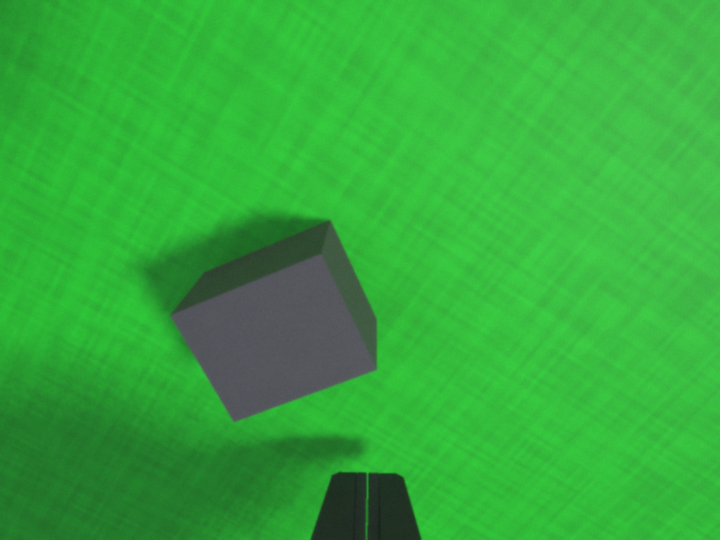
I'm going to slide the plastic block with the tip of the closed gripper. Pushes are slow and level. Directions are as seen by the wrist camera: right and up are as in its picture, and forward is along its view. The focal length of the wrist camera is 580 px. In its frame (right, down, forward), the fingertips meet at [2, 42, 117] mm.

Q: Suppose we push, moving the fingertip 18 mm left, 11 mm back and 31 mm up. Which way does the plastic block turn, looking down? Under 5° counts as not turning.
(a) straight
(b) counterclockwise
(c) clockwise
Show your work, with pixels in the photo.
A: The push goes from [367, 479] to [269, 332].
In the photo, it goes mostly up.
The center of mass is at [283, 317].
The push's line passes left of the center of mass.
Pushing up, left of the center of mass, turns it clockwise.
Answer: c

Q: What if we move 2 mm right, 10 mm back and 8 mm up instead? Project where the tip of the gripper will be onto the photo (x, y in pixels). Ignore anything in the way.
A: [377, 454]
